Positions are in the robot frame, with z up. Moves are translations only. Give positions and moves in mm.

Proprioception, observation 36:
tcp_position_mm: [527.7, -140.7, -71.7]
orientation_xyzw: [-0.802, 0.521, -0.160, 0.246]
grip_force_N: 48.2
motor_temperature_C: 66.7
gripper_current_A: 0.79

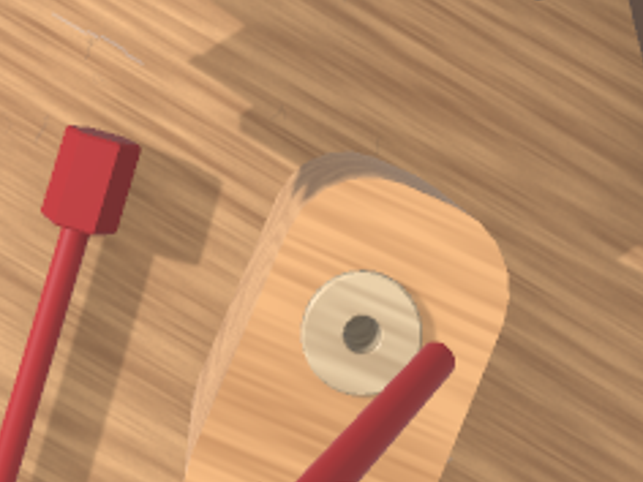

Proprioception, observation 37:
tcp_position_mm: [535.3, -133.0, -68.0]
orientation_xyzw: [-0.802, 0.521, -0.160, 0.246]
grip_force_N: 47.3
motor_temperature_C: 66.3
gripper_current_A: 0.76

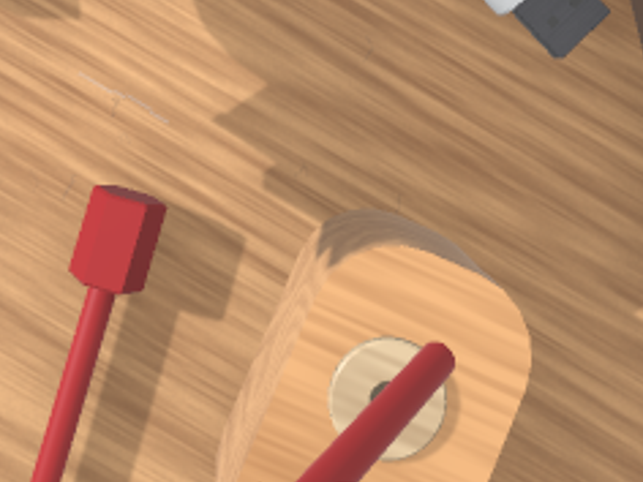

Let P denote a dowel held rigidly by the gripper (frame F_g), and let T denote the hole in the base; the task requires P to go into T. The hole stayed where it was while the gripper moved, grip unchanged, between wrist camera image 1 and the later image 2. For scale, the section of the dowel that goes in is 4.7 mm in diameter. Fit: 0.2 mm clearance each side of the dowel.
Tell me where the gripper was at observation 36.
[527.7, -140.7, -71.7]
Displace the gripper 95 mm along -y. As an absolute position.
[535.3, -228.0, -68.0]
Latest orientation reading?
[-0.802, 0.521, -0.160, 0.246]
